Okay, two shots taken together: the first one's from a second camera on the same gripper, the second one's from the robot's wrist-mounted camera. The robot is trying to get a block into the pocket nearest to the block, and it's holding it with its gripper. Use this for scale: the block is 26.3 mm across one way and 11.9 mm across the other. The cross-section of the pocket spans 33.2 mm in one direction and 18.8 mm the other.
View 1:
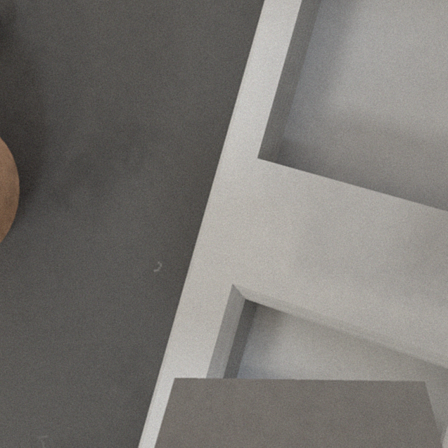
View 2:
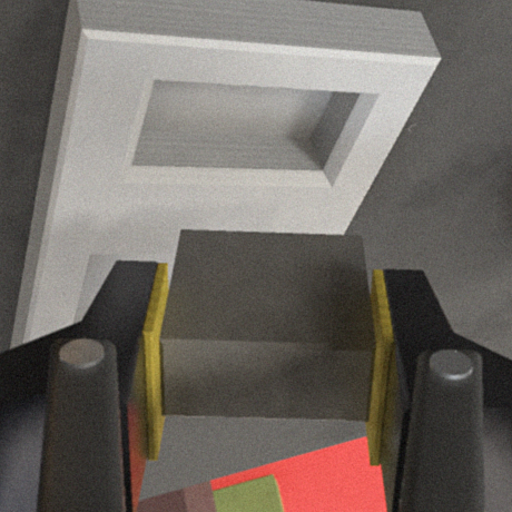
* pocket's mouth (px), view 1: x=328, y=400
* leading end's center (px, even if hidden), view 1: x=298, y=420
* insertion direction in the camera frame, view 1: [0.26, 0.07, 0.96]
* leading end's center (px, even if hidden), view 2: x=270, y=265
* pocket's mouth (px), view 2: x=248, y=138
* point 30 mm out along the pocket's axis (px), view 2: x=291, y=296
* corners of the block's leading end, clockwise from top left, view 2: x=185, y=230, x=357, y=236, x=352, y=298, x=186, y=293
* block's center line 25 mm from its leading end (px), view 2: x=267, y=366
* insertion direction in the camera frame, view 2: [-0.23, -0.80, 0.56]
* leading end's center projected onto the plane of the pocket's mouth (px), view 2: x=241, y=155
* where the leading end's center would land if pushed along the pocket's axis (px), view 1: x=336, y=373
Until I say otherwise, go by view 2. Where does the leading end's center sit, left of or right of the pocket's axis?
left
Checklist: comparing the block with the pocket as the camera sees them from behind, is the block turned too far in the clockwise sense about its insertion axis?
No
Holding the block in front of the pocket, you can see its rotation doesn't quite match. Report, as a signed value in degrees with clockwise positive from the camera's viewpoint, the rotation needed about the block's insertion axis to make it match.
+13 degrees
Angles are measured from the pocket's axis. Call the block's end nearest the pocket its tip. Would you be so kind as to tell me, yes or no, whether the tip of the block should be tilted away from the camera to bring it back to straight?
No
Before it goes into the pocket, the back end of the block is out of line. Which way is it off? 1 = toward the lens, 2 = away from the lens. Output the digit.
1
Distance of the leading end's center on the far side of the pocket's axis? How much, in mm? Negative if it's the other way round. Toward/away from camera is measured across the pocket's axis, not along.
3.6
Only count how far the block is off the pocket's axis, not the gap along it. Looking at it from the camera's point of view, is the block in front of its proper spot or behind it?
behind
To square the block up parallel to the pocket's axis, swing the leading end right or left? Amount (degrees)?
left, 8°
